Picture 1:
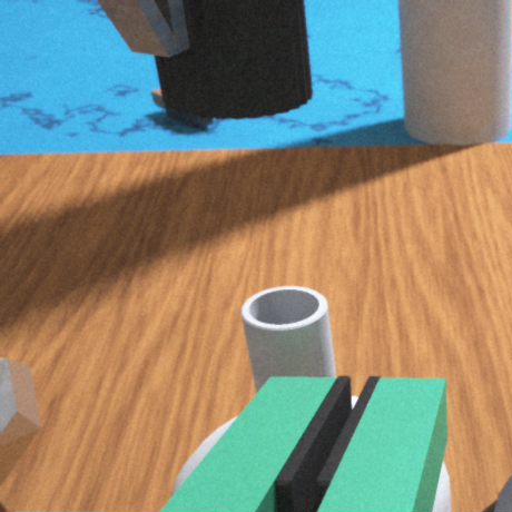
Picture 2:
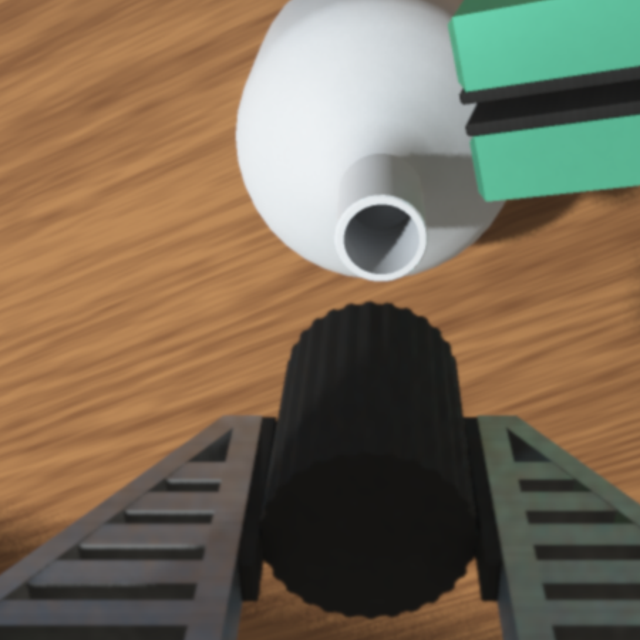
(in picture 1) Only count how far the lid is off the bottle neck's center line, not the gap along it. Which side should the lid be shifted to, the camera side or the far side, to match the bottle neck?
The camera side, 2.6 mm.

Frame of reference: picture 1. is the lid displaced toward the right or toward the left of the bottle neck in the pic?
toward the left

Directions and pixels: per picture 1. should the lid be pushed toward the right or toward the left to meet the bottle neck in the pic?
toward the right

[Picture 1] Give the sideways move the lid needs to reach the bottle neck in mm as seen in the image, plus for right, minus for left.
+1.6 mm
